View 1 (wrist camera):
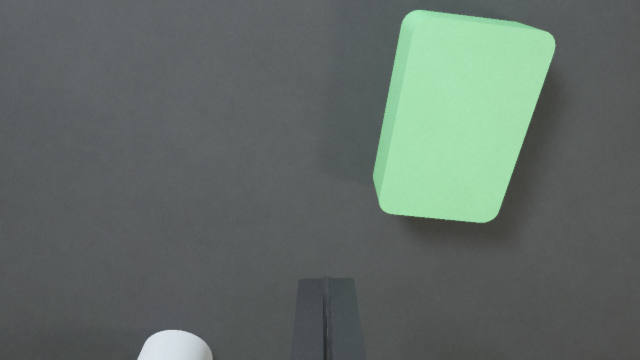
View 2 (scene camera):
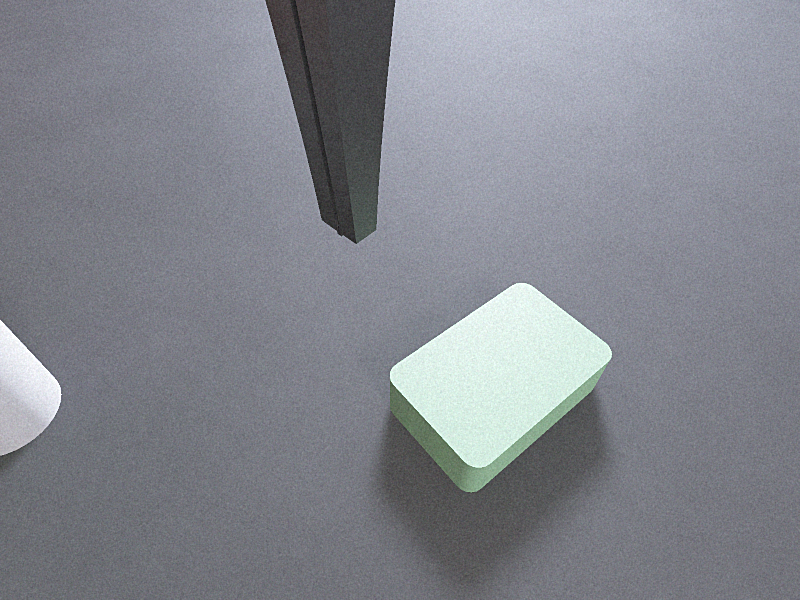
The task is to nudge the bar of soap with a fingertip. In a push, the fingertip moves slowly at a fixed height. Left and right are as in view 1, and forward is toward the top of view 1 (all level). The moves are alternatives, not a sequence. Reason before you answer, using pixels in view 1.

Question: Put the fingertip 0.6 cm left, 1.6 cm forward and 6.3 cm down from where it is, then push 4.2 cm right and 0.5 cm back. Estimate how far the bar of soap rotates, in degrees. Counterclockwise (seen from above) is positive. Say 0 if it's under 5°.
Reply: Center of mass: (451, 121)
Path: (308, 151) to (411, 162)
Looking along the push, its line passes 1.9 cm right of the center of mass.
Pushing on the right turns it counterclockwise.
Answer: 19

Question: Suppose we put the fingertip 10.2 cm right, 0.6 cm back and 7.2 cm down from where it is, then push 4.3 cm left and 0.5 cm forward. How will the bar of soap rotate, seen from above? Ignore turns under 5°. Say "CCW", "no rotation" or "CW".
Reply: Center of mass: (451, 121)
Path: (551, 189) to (456, 179)
Looking along the push, its line passes 2.9 cm left of the center of mass.
Pushing on the left turns it clockwise.
Answer: CW

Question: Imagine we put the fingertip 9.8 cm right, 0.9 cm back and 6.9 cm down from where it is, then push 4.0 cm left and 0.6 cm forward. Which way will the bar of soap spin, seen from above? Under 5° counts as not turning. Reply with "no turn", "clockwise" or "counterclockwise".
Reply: Center of mass: (451, 121)
Path: (544, 199) to (455, 187)
Looking along the push, its line passes 3.0 cm left of the center of mass.
Pushing on the left turns it clockwise.
Answer: clockwise
